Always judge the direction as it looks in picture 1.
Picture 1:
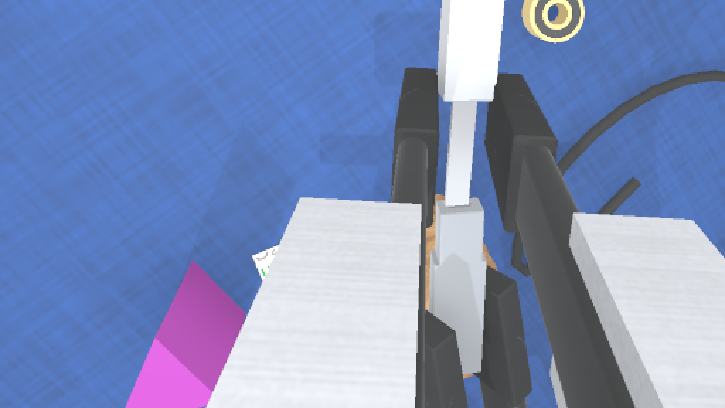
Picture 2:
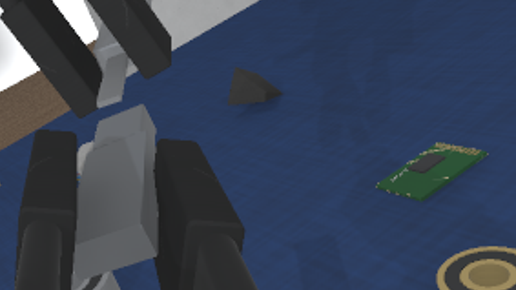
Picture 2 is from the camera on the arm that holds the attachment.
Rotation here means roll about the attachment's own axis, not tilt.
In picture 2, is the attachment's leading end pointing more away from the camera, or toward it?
Away

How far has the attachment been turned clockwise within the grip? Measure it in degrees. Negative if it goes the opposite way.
31

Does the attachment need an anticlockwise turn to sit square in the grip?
Yes
